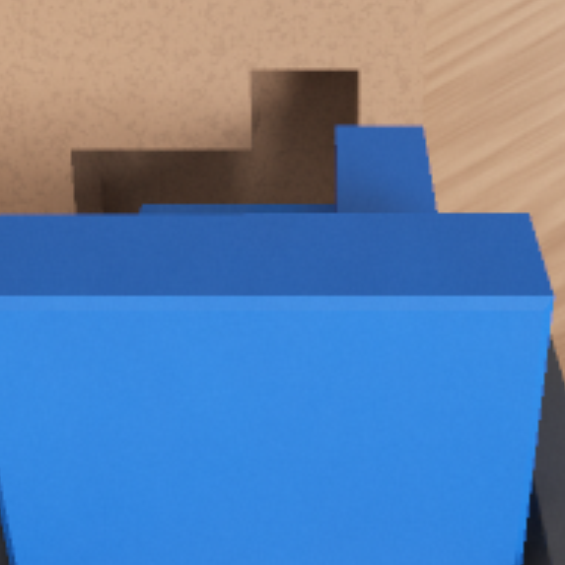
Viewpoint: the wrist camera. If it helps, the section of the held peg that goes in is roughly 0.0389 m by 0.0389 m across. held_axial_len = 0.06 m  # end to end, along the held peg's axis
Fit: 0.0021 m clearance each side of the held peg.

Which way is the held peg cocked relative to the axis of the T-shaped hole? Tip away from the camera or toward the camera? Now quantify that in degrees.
Toward, 11°
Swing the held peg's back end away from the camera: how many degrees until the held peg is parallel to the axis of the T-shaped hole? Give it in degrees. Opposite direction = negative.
-11
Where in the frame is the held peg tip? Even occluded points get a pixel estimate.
x=281, y=252
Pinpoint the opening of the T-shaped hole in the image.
x=216, y=213
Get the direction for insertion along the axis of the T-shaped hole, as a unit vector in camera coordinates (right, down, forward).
[0.03, -0.38, 0.92]
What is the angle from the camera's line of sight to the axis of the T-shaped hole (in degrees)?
16°
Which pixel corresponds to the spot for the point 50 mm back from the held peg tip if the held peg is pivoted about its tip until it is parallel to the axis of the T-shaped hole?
x=263, y=392
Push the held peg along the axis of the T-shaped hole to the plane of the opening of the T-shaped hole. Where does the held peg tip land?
x=284, y=228
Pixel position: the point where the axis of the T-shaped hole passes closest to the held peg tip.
x=208, y=236
